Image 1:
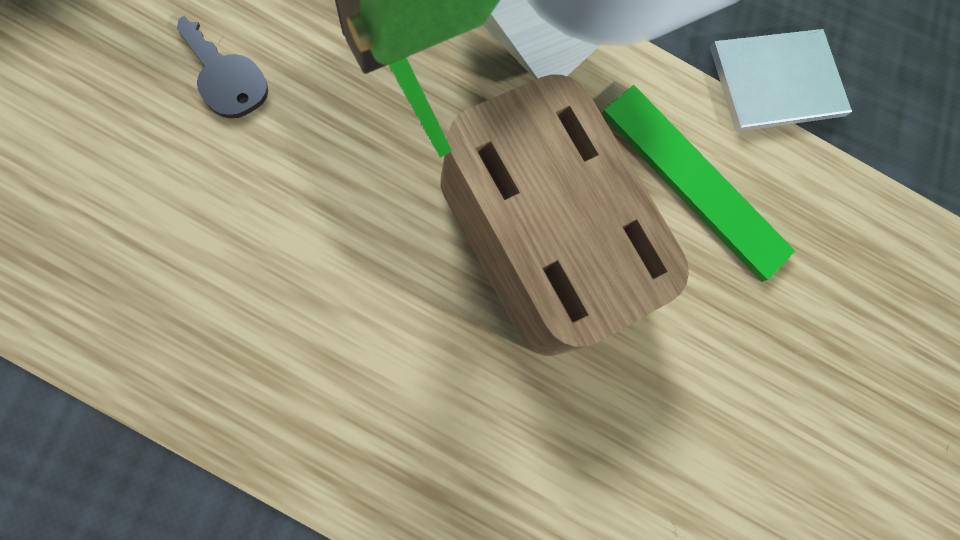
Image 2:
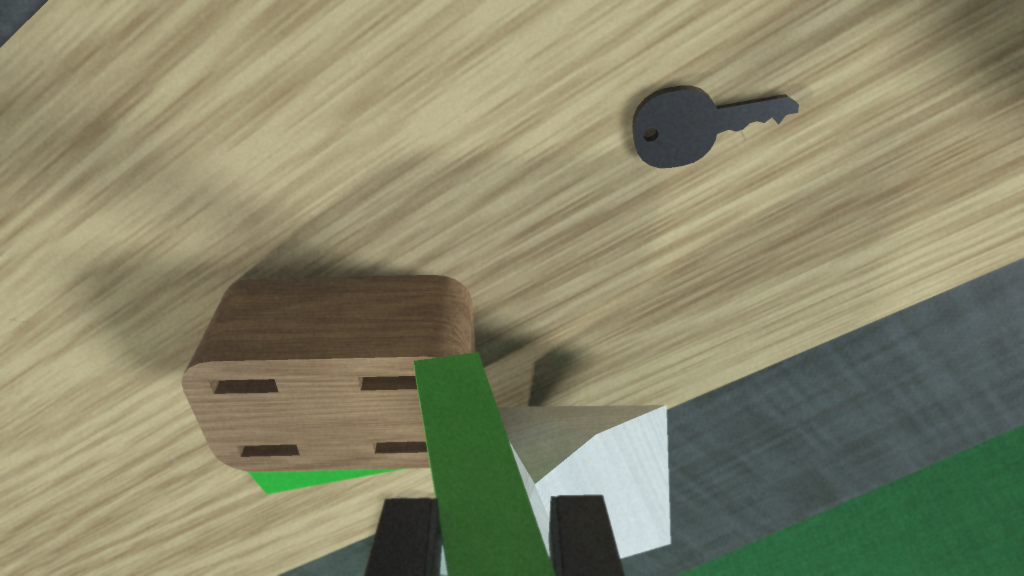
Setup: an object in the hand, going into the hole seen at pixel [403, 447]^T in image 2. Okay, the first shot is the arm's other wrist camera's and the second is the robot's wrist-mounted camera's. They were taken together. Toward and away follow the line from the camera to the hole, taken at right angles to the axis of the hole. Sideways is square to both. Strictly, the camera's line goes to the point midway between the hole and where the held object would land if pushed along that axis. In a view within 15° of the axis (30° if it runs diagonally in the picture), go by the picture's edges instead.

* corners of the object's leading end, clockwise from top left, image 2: (413,360), (478,351), (479,364), (414,373)
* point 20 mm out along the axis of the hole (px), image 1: (598,101)
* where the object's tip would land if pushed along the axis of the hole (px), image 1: (432,140)
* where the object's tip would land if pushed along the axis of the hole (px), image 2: (447,347)
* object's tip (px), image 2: (446,362)
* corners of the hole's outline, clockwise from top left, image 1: (555,112), (569,105), (599,155), (584,162)
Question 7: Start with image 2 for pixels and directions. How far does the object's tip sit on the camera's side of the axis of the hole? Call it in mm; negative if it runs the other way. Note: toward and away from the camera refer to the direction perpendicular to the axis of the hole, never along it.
+44
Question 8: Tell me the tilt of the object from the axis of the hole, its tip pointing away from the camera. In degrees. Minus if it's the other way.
+16
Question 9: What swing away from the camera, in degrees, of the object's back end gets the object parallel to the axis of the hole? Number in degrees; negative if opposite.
+16
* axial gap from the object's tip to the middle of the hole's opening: 6 mm
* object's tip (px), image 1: (433,132)
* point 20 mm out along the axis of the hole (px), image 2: (395,504)
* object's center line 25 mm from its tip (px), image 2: (460,417)
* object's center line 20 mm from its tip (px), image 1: (413,93)
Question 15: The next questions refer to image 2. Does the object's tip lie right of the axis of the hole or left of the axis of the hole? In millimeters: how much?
9 mm right
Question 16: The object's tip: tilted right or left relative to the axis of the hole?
left
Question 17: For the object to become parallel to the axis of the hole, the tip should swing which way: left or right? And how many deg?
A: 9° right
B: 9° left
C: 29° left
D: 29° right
A
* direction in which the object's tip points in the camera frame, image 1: [0.18, 0.27, 0.95]
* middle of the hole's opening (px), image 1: (577,133)
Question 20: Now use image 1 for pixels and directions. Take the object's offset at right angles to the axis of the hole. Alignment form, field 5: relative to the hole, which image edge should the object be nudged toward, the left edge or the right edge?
Right edge
